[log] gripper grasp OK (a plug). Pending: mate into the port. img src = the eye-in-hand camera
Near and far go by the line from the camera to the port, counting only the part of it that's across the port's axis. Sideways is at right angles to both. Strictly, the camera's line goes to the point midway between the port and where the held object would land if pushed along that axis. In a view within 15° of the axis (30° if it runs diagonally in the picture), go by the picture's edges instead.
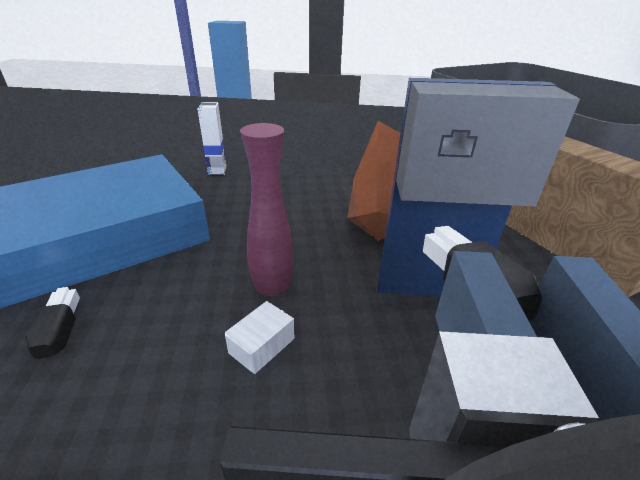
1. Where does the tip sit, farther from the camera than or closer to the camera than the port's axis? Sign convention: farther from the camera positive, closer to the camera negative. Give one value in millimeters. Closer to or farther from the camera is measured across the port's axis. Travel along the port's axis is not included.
+10
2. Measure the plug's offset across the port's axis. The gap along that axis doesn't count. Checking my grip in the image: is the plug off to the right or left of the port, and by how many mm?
Left, 20 mm
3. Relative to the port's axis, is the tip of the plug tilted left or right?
Left
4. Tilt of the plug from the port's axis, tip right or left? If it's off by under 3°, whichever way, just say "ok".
Left
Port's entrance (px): (457,146)
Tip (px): (438,240)
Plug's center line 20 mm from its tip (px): (475,269)
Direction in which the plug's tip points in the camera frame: [-0.26, -0.44, 0.86]
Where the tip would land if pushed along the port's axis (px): (420,189)
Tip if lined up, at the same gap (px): (487,191)
